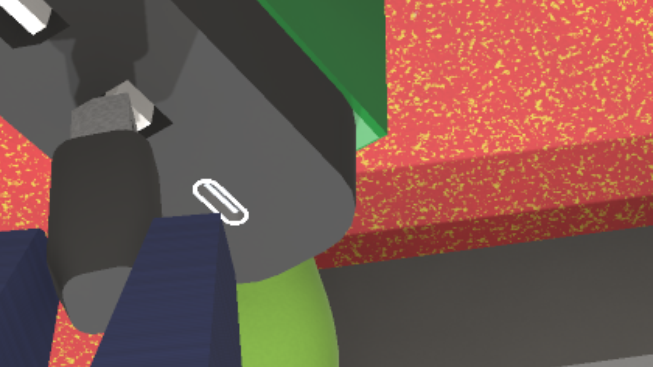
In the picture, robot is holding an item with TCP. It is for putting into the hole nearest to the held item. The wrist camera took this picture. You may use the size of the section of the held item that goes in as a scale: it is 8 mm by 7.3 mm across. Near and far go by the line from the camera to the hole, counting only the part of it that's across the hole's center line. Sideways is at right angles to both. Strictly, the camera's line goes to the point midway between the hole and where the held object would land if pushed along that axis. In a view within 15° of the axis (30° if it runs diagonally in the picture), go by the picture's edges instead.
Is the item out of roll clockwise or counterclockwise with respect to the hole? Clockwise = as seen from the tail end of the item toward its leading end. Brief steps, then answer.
Across its leading end, its midline runs from [76, 128] to [134, 118]
Matched to the hole, that would run from [83, 139] to [128, 107]
So it's rolled about 29° clockwise
Answer: Clockwise

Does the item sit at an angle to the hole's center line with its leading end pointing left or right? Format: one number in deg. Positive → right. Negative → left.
-6

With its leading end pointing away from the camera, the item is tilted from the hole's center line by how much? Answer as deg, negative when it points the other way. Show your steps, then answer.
If it were straight, the item would be seen about 41° from end-on
It's seen about 28° from end-on
Its tail end leans 41 - 28 = 13° toward the camera, so its leading end points away from the camera
Answer: 13
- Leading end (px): [106, 123]
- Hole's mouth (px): [126, 115]
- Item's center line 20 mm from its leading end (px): [107, 204]
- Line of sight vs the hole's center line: 40°
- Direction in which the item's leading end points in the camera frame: [-0.29, -0.50, 0.82]
